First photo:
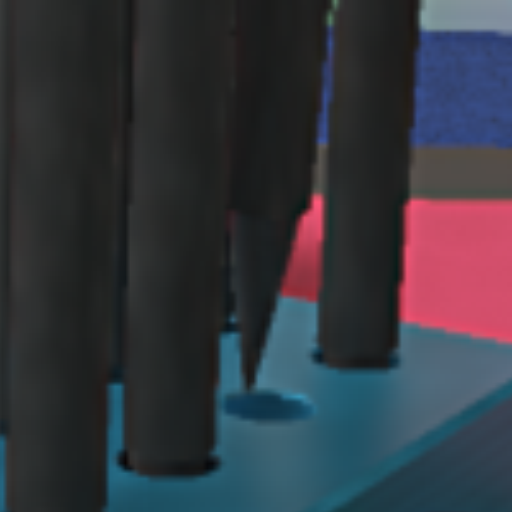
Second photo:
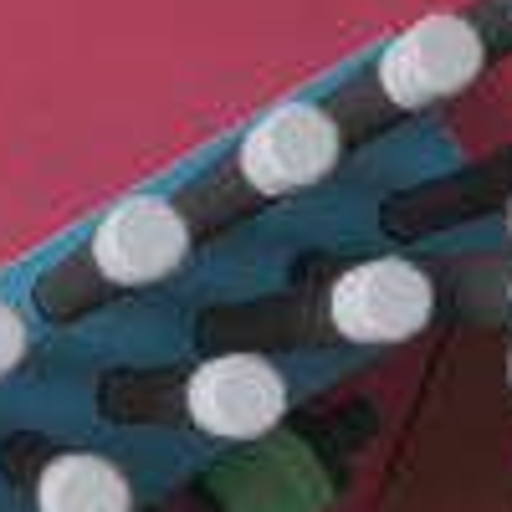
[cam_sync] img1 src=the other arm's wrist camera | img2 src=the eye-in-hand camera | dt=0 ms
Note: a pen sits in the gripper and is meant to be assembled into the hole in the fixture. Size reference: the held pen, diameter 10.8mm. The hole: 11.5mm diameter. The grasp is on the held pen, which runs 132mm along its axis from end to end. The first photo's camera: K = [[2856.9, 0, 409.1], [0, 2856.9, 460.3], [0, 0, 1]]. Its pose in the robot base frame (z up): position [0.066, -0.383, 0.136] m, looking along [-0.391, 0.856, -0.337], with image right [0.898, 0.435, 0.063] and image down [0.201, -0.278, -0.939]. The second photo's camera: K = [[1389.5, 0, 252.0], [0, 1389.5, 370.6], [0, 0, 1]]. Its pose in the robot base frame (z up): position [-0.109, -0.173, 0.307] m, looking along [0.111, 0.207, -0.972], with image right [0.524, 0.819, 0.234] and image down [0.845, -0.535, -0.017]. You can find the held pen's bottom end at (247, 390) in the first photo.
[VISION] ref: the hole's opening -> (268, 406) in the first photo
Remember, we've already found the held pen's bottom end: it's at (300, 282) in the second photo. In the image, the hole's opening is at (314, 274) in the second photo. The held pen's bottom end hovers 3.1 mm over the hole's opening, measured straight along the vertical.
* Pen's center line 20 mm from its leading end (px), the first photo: (262, 234)
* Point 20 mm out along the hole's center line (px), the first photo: (275, 248)
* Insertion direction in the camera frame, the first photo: [-0.06, 0.94, 0.34]
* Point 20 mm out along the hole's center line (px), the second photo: (342, 266)
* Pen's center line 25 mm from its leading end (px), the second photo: (335, 283)
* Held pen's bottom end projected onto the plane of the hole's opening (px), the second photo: (296, 283)
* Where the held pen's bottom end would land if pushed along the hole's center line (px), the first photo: (246, 414)

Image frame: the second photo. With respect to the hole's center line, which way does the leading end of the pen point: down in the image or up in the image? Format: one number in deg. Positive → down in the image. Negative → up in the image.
-5

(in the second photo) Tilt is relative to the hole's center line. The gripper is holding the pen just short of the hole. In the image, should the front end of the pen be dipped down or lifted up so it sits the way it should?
down

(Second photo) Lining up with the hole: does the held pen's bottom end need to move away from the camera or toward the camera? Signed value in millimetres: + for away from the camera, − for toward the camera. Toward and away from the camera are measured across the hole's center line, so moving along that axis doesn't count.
4.4
